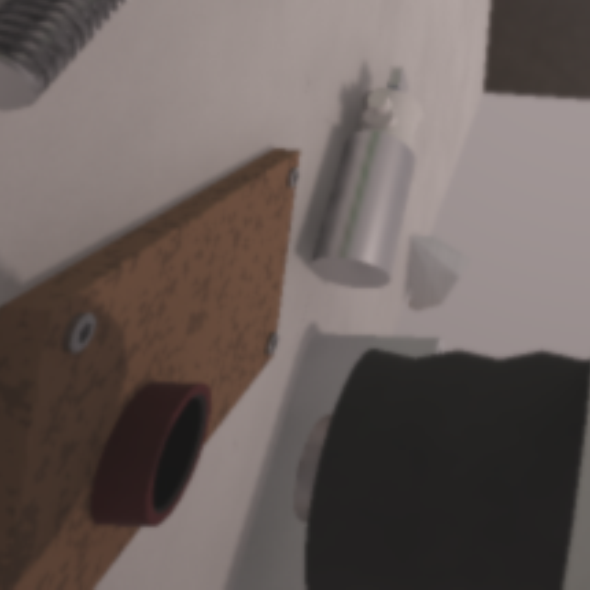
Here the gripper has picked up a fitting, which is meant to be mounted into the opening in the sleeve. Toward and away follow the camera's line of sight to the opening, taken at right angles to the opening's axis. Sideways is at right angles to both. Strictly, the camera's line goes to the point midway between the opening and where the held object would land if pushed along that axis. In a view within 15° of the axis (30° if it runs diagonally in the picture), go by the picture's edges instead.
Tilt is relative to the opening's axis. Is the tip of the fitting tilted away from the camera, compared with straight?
Yes
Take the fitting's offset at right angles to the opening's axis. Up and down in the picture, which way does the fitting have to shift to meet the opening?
Up
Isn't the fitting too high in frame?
No
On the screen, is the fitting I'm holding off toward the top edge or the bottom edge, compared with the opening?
bottom
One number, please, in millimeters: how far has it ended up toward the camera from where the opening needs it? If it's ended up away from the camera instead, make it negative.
+13.8 mm
